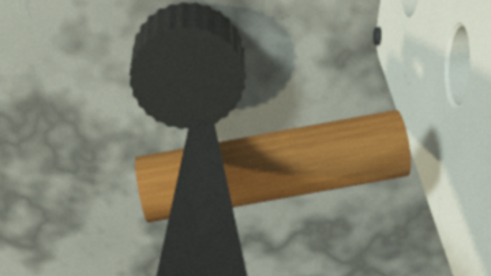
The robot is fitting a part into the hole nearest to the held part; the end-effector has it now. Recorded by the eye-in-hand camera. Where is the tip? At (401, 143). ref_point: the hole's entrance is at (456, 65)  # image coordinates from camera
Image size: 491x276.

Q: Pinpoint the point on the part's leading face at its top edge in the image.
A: (396, 109)
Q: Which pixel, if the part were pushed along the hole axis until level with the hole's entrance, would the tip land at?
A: (447, 143)
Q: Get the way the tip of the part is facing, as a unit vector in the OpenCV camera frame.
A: [0.98, -0.18, -0.03]
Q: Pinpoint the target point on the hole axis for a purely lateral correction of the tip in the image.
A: (409, 65)
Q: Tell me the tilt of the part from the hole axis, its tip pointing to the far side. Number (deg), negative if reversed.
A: -1
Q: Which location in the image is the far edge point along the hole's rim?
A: (445, 67)
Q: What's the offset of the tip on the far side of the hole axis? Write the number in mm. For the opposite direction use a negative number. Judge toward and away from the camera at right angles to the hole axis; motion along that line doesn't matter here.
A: 4.2
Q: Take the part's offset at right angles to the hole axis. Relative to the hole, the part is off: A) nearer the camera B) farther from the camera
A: B
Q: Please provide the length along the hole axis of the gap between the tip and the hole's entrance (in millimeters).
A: 8.8 mm
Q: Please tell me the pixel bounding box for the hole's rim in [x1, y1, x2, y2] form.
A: [445, 25, 469, 104]
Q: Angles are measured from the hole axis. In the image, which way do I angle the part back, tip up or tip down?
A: Tip down
